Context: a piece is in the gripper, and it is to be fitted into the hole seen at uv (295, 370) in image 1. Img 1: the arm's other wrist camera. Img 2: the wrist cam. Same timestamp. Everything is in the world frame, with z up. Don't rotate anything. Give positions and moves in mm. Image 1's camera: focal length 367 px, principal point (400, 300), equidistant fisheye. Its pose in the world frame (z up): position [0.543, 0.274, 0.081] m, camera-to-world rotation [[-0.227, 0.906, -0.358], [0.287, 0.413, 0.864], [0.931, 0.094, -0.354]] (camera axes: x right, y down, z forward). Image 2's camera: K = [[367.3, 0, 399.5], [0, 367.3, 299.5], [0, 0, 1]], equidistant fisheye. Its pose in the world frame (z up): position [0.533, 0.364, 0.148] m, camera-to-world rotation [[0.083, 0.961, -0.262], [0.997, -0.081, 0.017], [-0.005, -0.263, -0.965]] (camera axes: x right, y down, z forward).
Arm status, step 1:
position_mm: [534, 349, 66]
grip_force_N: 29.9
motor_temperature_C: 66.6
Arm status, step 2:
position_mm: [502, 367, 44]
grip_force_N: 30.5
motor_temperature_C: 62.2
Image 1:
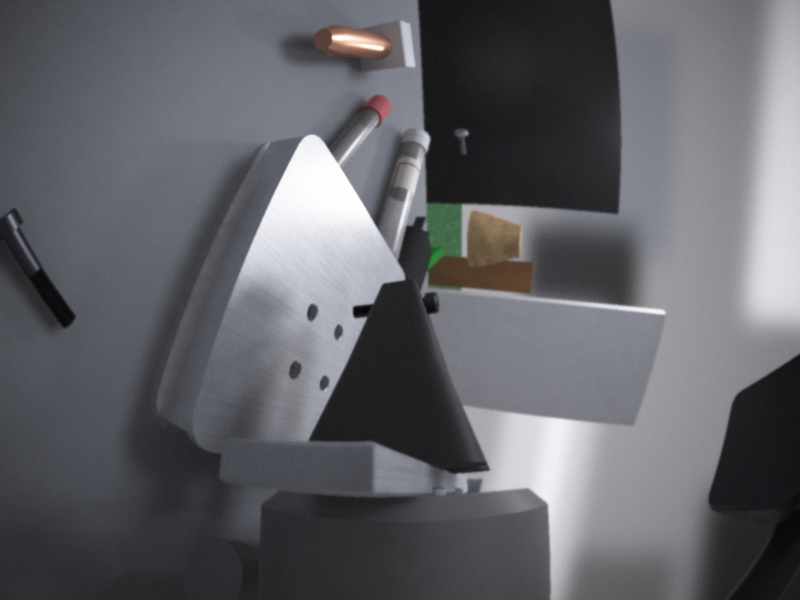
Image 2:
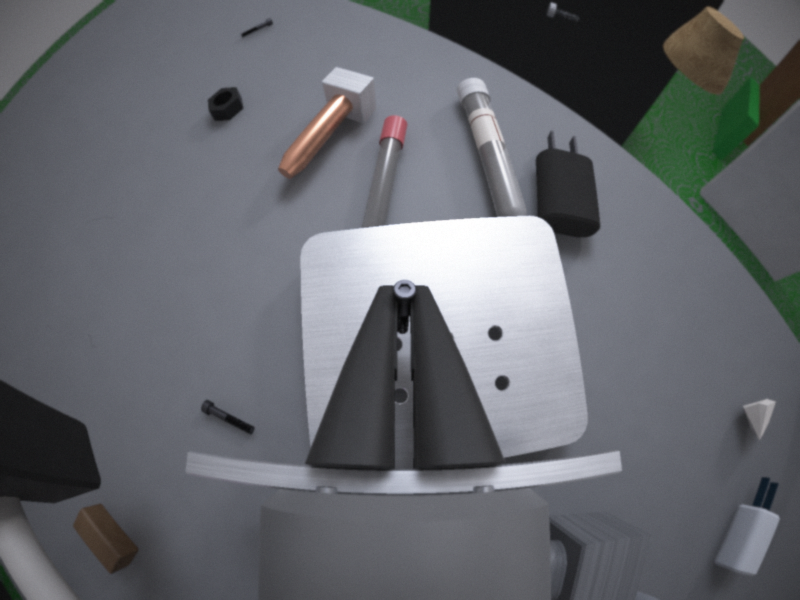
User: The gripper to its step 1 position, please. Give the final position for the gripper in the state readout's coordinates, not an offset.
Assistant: [534, 349, 66]
